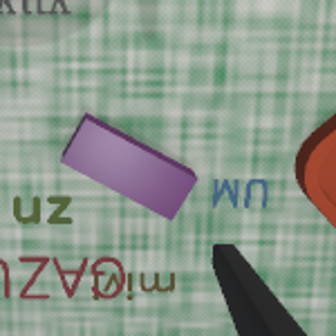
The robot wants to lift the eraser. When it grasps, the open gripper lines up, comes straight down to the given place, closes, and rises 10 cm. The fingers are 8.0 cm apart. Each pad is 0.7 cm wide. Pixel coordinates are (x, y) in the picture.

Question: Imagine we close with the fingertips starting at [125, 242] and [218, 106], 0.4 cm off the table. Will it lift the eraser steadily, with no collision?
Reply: Yes.
